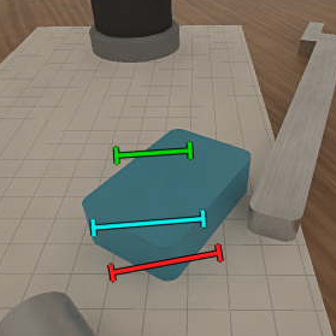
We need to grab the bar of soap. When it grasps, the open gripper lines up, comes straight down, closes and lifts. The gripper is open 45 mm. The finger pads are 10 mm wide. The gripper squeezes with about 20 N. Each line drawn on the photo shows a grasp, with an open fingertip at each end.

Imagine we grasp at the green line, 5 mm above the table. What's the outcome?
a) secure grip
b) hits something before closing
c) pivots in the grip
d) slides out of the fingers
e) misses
b
